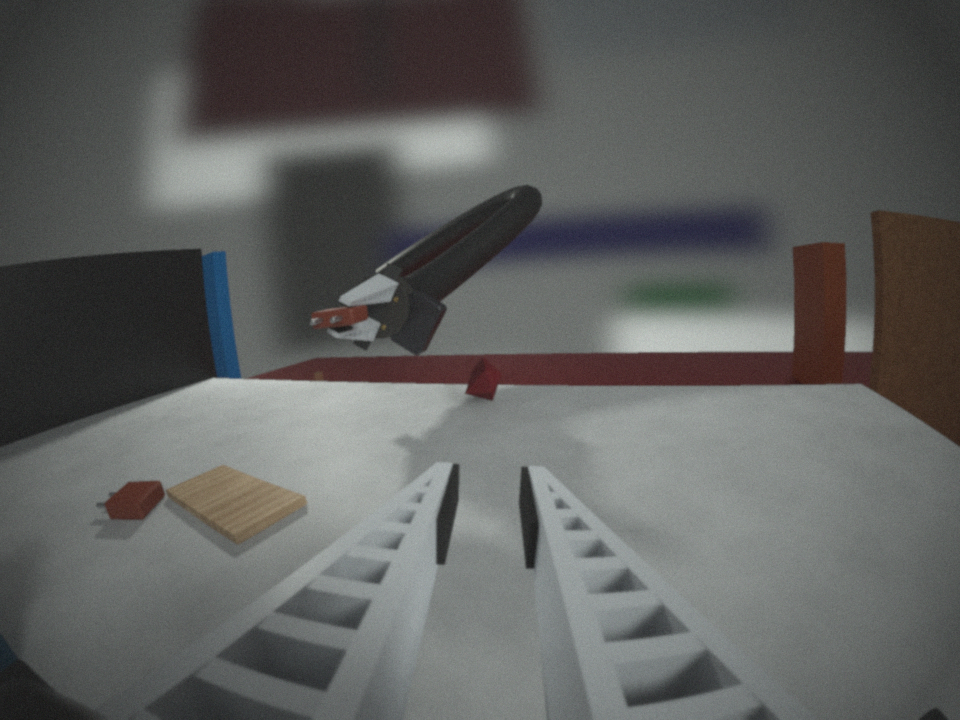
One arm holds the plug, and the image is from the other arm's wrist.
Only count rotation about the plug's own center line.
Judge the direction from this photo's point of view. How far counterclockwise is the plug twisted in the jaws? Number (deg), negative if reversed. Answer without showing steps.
31.4
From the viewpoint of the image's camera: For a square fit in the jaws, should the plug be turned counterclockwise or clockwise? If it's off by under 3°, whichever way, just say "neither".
clockwise
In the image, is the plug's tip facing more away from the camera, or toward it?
toward
